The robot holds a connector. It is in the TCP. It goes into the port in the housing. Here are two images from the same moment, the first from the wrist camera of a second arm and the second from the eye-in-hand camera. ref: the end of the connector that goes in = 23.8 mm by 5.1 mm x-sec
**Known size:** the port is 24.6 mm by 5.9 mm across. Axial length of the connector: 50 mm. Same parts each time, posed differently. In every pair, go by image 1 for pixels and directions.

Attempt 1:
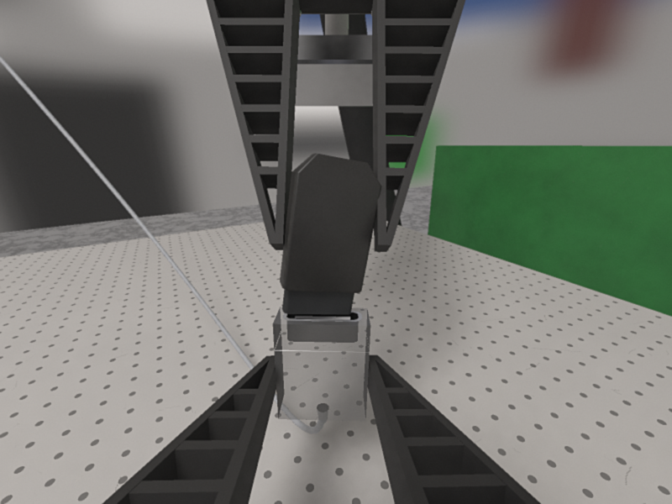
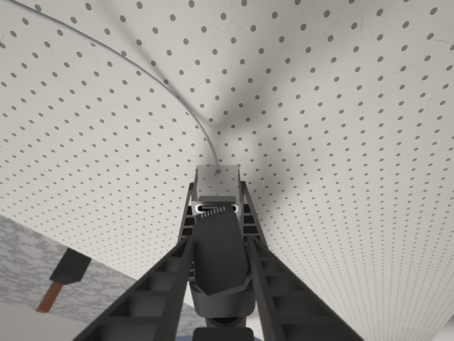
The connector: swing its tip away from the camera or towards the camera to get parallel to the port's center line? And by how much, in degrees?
2° away
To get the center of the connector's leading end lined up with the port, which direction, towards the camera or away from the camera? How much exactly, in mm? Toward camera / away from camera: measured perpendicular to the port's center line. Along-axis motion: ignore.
1 mm away
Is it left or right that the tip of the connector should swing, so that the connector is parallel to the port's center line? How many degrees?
8° right
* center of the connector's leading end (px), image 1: x=317, y=311
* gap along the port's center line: 2 mm

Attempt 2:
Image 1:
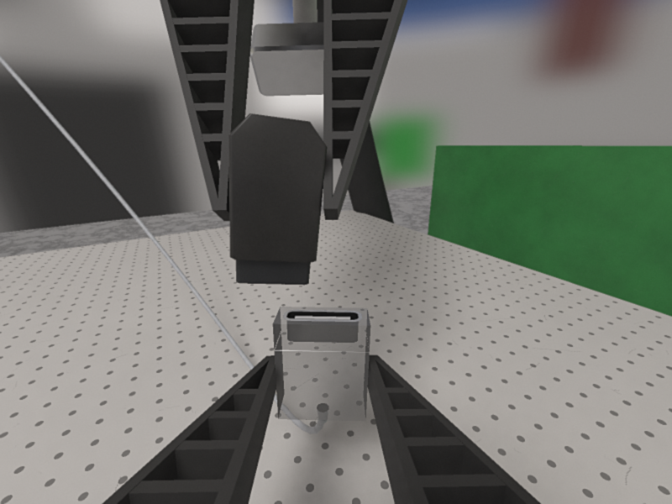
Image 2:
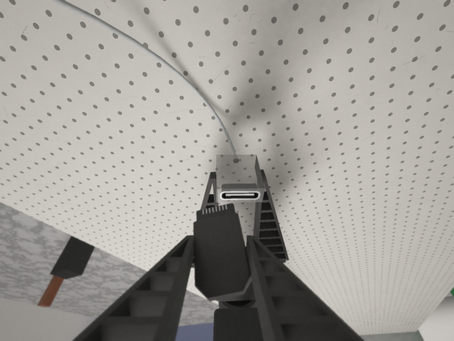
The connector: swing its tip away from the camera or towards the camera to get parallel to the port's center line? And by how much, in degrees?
3° towards
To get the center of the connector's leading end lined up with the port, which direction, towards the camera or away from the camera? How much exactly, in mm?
3 mm towards
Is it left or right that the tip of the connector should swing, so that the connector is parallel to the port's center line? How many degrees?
5° right
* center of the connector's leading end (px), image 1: x=273, y=281
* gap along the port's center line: 12 mm
